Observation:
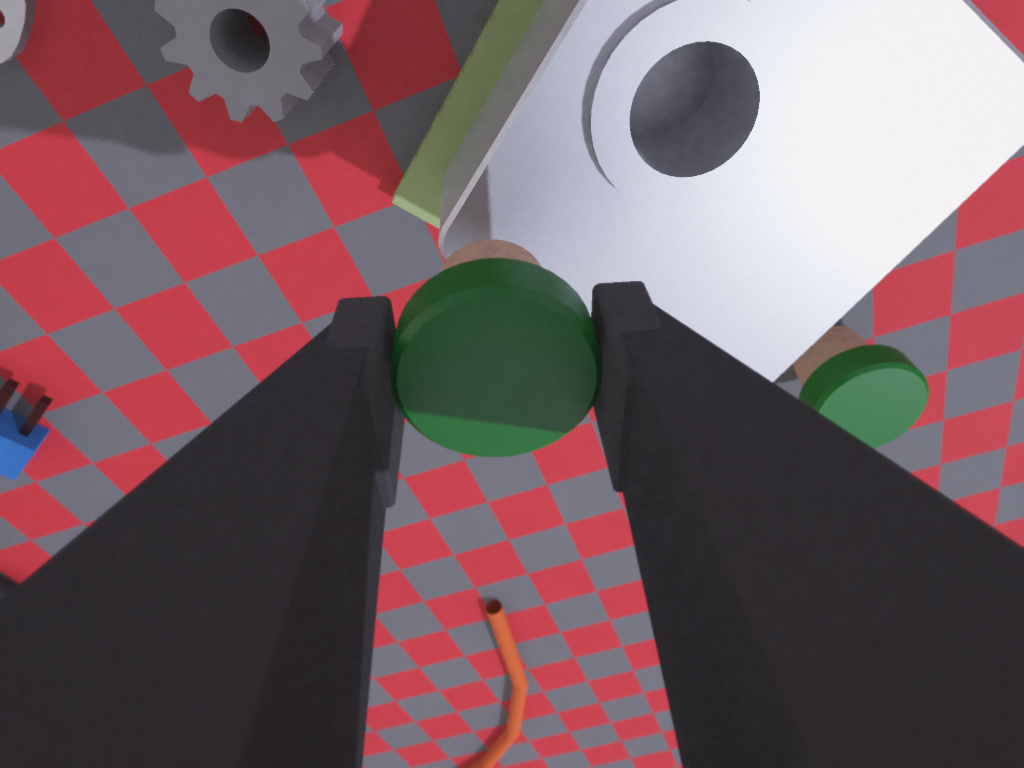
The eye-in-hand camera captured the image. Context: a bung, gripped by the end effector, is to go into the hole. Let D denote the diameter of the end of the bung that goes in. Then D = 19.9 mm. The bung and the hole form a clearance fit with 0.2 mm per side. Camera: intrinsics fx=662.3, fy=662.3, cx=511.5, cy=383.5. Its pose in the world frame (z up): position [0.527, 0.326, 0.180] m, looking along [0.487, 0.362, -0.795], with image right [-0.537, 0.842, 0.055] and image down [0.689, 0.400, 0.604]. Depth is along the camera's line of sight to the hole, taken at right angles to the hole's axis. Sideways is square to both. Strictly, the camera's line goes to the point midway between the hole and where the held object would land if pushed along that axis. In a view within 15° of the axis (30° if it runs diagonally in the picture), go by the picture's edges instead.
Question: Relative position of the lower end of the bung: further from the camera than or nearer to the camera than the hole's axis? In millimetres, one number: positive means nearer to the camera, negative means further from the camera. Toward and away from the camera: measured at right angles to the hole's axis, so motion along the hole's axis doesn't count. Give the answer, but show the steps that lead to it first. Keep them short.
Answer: Leading end at (491, 290), hole at (694, 113)
Gap along the axis ≈ 12.7 mm
Pushed straight in, it lands at (489, 254)
Its miss has a component of 46.2 px further from the camera
Scale that way ≈ 5.73 px/mm
Offset = 46.2 / 5.73 = 8.1 mm
Final answer: -8.1

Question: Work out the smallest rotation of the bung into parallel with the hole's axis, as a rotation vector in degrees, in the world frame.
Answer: [0, 0, 0]

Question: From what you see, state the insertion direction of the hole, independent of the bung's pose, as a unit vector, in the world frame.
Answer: [0.00, 0.00, -1.00]

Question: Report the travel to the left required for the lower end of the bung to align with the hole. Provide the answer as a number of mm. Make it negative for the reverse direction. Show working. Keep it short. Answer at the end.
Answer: Leading end at (491, 290), hole at (694, 113)
Gap along the axis ≈ 12.7 mm
Pushed straight in, it lands at (489, 254)
Its miss has a component of 241.6 px to the left
Scale that way ≈ 6.19 px/mm
Offset = 241.6 / 6.19 = 39.0 mm
Final answer: -39.0

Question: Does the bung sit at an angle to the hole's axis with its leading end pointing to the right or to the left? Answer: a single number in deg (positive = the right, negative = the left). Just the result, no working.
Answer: 0
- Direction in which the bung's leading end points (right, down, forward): [-0.05, -0.60, 0.79]
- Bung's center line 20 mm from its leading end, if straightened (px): (496, 363)
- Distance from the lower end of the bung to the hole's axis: 39.9 mm
